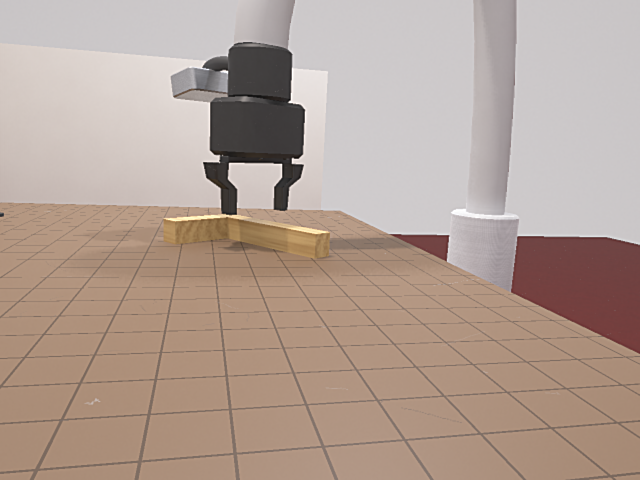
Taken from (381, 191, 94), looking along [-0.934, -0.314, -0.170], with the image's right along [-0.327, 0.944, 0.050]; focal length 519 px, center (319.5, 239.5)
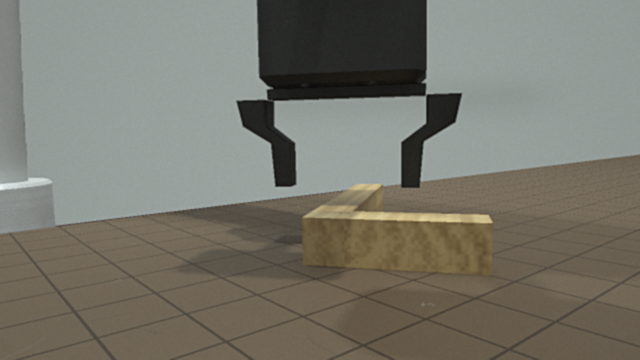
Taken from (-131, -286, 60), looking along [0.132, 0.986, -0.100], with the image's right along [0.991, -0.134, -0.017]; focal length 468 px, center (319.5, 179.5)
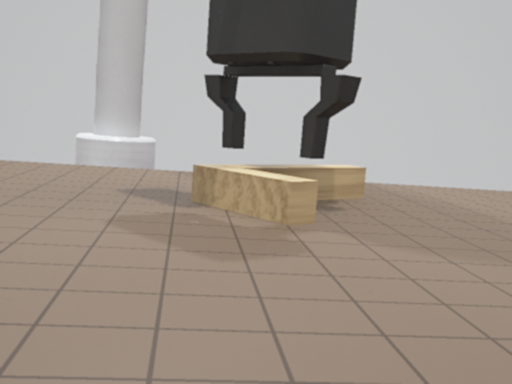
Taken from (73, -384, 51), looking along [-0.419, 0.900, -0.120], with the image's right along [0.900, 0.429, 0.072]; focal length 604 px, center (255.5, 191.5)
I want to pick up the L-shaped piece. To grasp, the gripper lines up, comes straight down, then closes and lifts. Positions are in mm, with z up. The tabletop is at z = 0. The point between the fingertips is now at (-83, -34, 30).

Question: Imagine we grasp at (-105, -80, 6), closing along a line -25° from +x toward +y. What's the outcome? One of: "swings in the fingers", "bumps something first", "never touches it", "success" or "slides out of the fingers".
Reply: bumps something first
